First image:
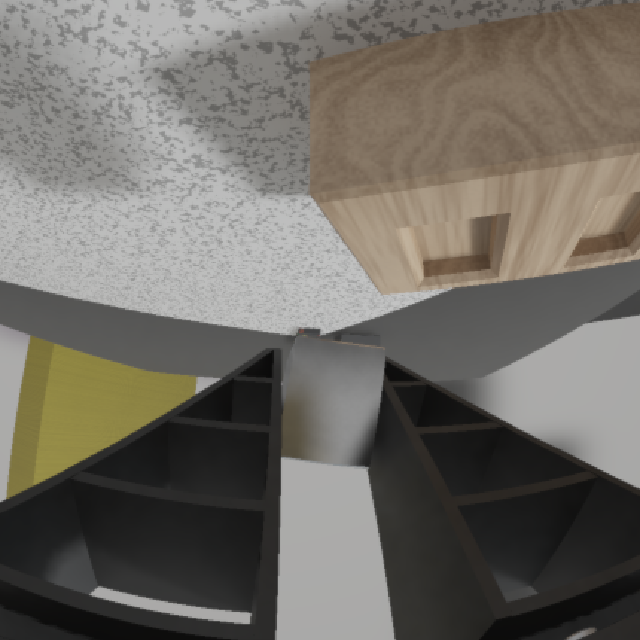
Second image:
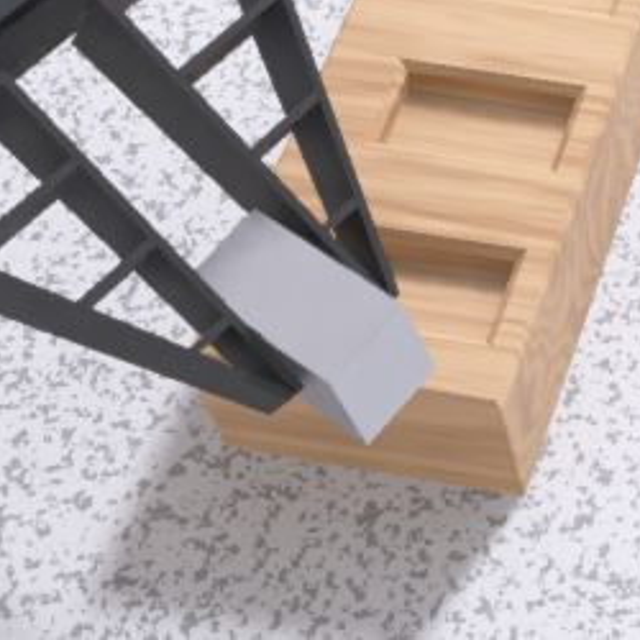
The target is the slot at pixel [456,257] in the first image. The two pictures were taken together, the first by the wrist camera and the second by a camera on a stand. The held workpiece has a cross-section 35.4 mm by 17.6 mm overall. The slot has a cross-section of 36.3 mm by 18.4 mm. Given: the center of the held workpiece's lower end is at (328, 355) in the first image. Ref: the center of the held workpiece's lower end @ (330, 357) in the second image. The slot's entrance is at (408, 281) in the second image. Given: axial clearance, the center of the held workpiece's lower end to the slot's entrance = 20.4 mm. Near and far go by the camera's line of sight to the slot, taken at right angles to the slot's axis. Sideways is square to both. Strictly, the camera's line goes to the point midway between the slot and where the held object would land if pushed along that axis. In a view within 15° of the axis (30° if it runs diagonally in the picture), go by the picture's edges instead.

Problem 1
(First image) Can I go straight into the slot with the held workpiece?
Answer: No. Tilt the held workpiece's tail end 5.6 degrees right and 2.7 degrees farther from the camera, pivoting on its leading end. Turn it 24.8 degrees counterclockwise, as seen from its tail end. Shift the held workpiece 0.030 m right and 0.004 m closer to the camera. Then slide it straight in.
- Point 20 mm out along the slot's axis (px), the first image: (462, 345)
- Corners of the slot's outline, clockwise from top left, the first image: (407, 231), (500, 218), (491, 276), (424, 284)
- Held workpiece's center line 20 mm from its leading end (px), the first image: (314, 441)
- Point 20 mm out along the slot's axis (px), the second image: (389, 220)
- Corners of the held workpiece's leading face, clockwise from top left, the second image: (294, 273), (437, 368), (368, 446), (225, 346)
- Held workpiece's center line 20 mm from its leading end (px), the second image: (297, 302)
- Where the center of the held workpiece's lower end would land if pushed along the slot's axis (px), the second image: (352, 417)
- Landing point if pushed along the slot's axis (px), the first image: (331, 271)
